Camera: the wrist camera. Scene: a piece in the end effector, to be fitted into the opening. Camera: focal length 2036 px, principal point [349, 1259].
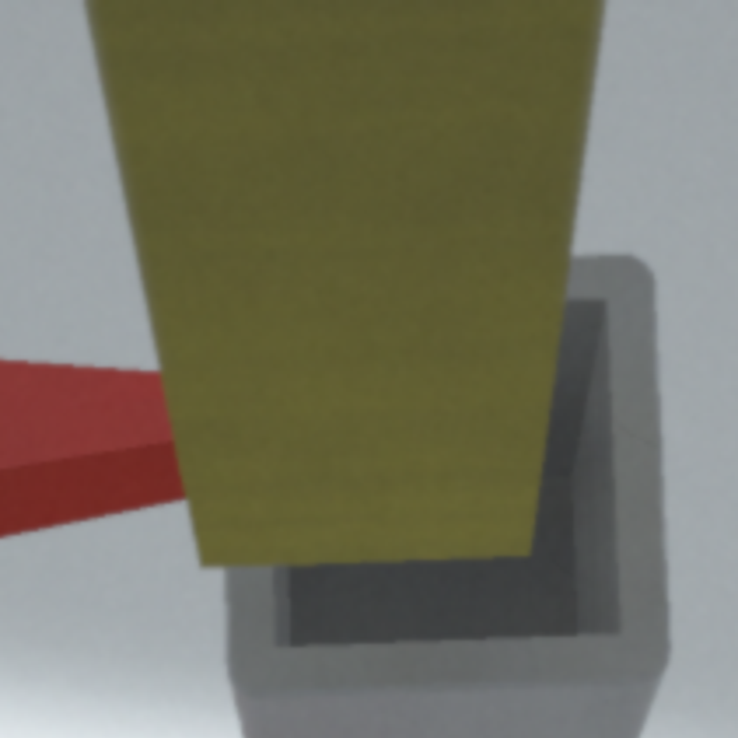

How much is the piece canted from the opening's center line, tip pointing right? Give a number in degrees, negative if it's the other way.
0
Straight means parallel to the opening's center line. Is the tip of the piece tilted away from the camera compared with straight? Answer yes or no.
no
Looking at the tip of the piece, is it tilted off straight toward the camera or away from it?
Toward
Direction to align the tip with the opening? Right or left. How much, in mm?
6 mm right
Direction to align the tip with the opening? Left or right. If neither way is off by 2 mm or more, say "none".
Right
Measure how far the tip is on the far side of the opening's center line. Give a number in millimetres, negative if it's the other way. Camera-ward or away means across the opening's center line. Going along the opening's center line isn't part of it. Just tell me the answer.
-1
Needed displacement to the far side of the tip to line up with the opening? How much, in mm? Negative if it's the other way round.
1
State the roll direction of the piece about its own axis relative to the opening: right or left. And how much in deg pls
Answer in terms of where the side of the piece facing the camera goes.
0 deg
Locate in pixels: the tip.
[359, 409]
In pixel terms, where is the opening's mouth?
[441, 472]
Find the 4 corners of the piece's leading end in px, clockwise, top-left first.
[193, 265], [516, 251], [529, 557], [200, 570]
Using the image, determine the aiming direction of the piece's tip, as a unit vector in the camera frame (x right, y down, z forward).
[0.02, 0.13, 0.99]
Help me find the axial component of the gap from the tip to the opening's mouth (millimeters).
10
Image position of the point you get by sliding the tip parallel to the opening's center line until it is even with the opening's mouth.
[362, 479]
